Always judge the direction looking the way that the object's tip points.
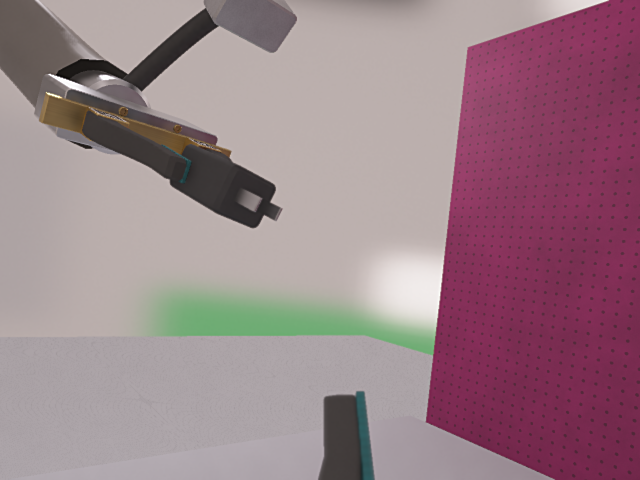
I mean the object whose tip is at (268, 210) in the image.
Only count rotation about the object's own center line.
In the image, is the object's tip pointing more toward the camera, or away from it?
Toward
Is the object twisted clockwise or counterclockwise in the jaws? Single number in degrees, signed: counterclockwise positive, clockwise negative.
10
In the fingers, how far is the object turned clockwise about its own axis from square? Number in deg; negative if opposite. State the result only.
-10
